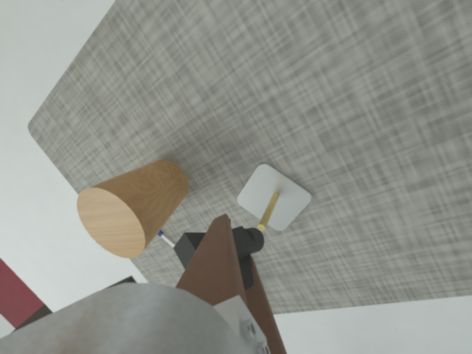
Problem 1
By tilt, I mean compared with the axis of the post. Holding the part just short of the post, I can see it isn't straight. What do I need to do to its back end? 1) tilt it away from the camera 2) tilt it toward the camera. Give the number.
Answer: 1

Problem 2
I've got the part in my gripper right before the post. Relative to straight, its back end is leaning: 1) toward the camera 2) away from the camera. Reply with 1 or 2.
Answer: 1

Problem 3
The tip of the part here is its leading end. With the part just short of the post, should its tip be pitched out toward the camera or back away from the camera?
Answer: Out toward the camera

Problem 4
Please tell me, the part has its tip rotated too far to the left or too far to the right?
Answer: Too far to the right.

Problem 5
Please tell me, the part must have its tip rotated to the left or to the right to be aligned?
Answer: To the left.
